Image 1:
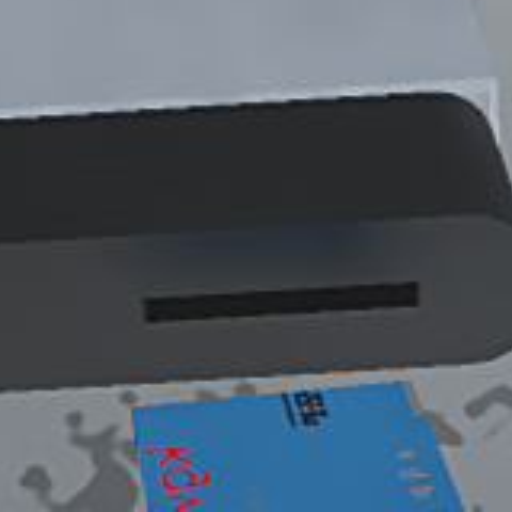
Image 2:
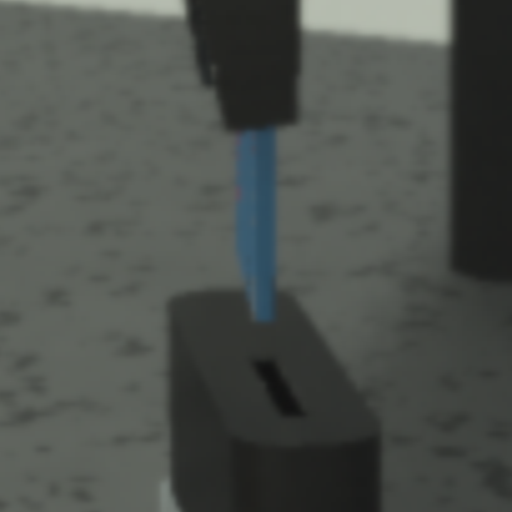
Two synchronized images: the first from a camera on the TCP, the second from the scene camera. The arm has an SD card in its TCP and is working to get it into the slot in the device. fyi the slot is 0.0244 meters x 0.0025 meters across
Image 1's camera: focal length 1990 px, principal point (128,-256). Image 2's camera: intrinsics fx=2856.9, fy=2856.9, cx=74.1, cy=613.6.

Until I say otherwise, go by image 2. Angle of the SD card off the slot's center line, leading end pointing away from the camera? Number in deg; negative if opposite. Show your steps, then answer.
If it were straight, the SD card would be seen about 77° from end-on
It's seen about 70° from end-on
Its back end leans 77 - 70 = 7° nearer to the camera, so its leading end points further from the camera
=> 7
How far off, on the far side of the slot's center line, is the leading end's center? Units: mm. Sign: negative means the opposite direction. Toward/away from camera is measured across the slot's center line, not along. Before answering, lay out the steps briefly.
Image 2: leading end at (254,282), slot at (278,386)
Image 1: leading end at (271,402), slot at (281,304)
Let g be the gap along the axis, d the offset away from image 2's camera, and s the offset to the right in image 2
s ≈ -2.5 mm
In image 2 it looks 10.9 mm out along the axis: 0.97 g + 0.25 d = 10.9
In image 1 it looks -1.7 mm across the axis (right is positive): -0.98 d + 0.18 s = -1.7
Solving: g = 10.9 mm, d = 1.3 mm
=> 1.3
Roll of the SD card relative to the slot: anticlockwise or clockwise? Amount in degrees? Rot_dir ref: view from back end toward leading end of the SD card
clockwise, 3°
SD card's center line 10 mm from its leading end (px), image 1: (294,478)
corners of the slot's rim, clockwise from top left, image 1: (144,300), (417,284), (418,308), (146,325)
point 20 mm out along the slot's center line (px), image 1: (297,447)
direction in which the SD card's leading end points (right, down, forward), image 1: [-0.11, -0.29, 0.95]
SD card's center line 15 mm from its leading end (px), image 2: (255,144)
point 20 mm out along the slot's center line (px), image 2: (277,198)
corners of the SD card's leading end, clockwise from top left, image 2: (234,245), (254,245), (275,322), (254,322)
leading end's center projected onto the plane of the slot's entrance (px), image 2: (255,383)
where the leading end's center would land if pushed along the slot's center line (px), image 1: (264,327)
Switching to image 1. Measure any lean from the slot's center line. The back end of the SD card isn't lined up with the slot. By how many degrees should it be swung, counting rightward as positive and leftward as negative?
-7°
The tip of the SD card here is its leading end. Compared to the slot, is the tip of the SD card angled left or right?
Left.
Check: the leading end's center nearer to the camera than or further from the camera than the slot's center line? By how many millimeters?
further, 2.2 mm
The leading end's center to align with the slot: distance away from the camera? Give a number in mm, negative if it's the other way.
-2.2
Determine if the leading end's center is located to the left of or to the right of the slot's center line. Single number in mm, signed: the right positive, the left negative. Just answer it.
-1.7
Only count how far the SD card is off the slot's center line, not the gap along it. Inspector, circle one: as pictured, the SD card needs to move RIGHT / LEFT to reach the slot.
Right
